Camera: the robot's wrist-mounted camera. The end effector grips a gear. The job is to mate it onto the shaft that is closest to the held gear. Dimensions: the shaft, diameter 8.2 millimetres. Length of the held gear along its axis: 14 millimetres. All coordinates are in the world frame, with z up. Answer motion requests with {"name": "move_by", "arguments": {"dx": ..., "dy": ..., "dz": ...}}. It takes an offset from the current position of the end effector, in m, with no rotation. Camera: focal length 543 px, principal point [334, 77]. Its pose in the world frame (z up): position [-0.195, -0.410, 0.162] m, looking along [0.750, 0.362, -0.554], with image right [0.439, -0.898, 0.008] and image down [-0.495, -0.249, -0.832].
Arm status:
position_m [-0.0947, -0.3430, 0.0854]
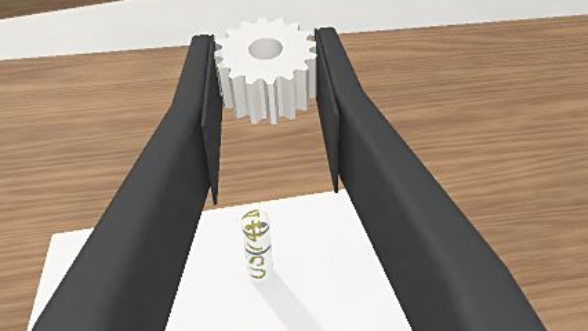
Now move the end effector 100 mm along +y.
{"name": "move_by", "arguments": {"dx": 0.0000, "dy": 0.1000, "dz": 0.0000}}
